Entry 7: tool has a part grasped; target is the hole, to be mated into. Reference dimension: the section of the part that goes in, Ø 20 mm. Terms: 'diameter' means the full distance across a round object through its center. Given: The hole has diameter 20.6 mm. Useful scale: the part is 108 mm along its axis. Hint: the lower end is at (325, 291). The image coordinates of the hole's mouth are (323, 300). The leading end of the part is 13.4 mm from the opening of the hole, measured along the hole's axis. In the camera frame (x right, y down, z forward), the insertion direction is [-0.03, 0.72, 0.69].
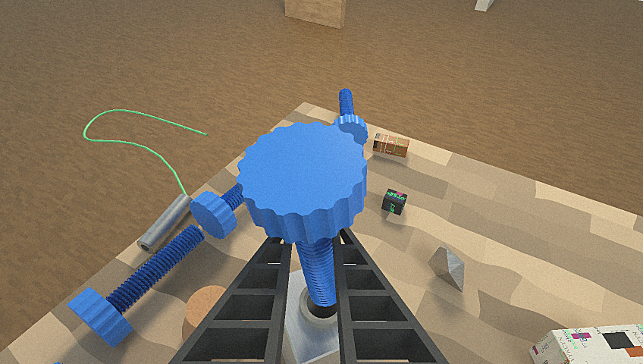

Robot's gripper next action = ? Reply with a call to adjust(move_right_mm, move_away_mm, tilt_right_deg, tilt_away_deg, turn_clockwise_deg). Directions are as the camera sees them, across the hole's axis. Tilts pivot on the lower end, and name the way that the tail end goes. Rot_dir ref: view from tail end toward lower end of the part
adjust(-1.1, 0.7, 7, 5, 0)
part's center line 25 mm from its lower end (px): (321, 271)
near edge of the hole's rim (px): (322, 316)
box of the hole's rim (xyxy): [306, 286, 339, 316]
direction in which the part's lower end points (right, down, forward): [0.09, 0.66, 0.74]
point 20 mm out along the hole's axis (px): (324, 284)
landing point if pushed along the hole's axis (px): (324, 302)
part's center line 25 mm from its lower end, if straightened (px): (327, 267)
